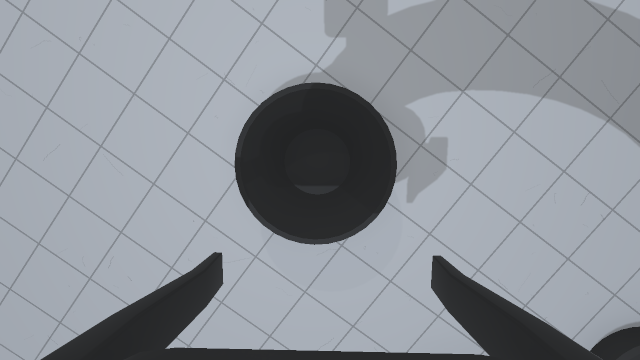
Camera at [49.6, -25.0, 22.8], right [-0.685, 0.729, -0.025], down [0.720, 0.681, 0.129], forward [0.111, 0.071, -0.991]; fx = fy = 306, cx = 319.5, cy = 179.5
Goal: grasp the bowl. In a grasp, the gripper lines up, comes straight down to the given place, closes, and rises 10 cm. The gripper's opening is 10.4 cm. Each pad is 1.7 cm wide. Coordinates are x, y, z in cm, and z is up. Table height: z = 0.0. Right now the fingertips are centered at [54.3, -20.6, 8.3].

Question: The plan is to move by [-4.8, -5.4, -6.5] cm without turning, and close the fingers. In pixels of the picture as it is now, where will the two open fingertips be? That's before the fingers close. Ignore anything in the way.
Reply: [242, 128] and [395, 129]

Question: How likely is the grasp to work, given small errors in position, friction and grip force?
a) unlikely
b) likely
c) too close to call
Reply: b

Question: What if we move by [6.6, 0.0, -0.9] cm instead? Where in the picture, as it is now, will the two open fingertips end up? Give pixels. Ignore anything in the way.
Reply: [150, 344] and [338, 348]

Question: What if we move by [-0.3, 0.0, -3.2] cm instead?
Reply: [244, 242] and [417, 245]
